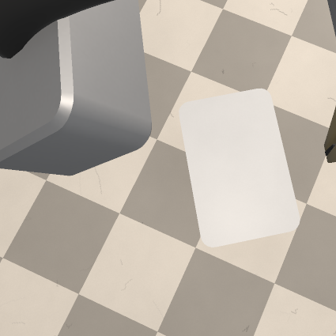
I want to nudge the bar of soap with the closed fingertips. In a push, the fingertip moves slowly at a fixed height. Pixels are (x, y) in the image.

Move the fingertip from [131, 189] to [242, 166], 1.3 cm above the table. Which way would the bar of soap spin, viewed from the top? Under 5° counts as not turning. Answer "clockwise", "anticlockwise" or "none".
none
